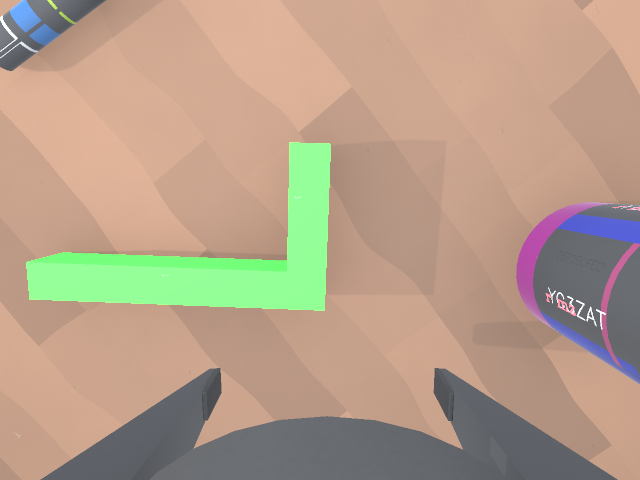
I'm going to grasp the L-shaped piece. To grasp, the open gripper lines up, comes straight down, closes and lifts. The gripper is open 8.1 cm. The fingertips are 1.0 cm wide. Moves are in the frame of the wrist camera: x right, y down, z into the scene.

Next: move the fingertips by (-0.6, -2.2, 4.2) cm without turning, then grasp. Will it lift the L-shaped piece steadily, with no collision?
No

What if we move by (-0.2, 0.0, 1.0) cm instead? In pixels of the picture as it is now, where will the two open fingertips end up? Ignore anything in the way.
(222, 370) and (420, 370)

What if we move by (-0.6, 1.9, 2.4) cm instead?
(222, 401) and (403, 401)

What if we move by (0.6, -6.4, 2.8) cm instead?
(250, 216) and (427, 215)

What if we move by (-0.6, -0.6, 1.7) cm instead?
(217, 349) and (406, 349)

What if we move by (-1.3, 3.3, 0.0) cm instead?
(188, 467) and (400, 468)

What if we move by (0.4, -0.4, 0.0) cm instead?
(231, 369) and (444, 369)
